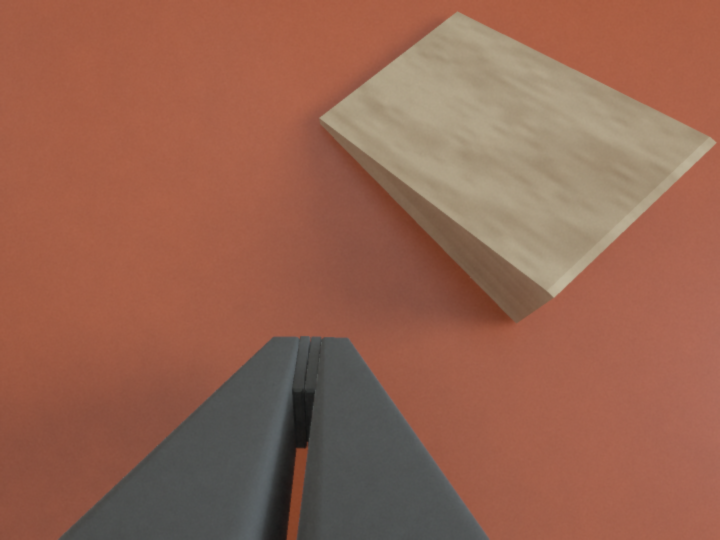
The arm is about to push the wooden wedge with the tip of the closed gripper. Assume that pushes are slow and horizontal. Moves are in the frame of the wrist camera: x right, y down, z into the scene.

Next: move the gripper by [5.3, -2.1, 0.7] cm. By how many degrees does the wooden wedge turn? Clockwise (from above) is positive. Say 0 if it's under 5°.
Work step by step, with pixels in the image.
The push goes from [312, 364] to [543, 268].
In the image, it goes mostly right.
The center of mass is at [520, 167]. Projected to the push's height, it's at [528, 154].
The push's line passes below the center of mass.
Pushing right, below the center of mass, turns it counterclockwise.
Answer: -19

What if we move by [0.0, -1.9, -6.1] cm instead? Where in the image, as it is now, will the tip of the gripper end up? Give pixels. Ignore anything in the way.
[264, 283]
